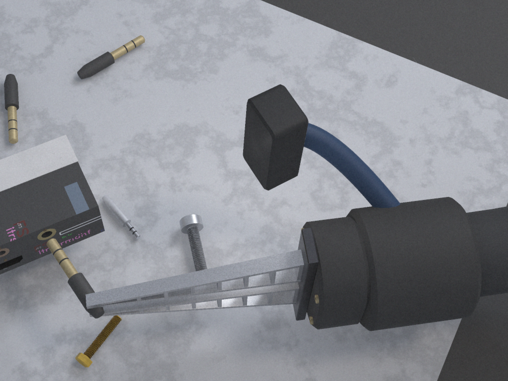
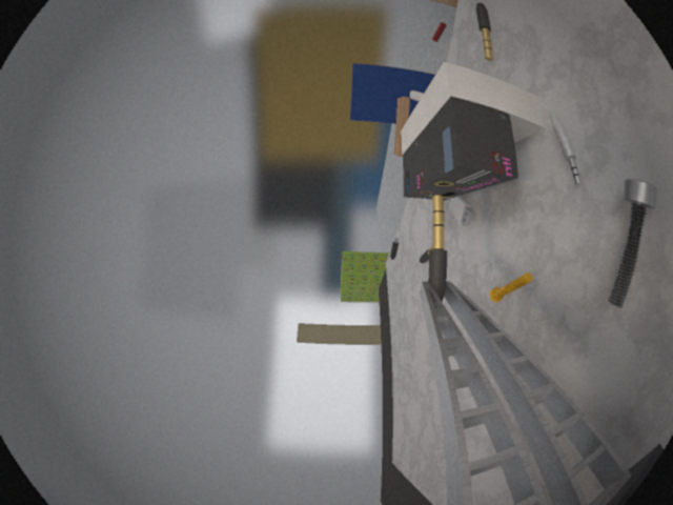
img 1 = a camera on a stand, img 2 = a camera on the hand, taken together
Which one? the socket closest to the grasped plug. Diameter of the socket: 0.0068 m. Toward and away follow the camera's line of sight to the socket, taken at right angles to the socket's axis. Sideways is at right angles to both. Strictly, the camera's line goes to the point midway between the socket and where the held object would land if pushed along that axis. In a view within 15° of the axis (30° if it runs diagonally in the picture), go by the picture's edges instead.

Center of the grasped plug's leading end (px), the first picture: (50, 240)
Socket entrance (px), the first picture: (46, 234)
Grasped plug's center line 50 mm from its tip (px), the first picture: (92, 304)
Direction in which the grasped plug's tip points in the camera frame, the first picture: [-0.58, -0.70, 0.41]
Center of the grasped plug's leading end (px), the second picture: (437, 196)
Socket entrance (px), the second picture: (444, 184)
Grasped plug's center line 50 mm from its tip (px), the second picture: (436, 288)
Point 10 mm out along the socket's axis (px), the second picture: (444, 201)
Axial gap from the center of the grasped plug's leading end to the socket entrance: 7.3 mm
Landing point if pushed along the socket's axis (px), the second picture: (437, 183)
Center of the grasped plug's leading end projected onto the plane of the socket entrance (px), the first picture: (46, 231)
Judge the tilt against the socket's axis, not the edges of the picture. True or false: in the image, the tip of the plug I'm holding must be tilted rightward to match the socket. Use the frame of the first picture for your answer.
True
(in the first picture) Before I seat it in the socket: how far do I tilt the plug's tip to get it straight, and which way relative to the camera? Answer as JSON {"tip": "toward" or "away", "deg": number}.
{"tip": "toward", "deg": 2}
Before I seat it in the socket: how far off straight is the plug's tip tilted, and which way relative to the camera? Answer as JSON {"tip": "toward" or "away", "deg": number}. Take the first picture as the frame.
{"tip": "away", "deg": 2}
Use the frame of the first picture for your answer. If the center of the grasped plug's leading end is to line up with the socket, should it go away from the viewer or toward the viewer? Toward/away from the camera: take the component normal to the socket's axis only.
Away
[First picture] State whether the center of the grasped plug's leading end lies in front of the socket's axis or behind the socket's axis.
In front
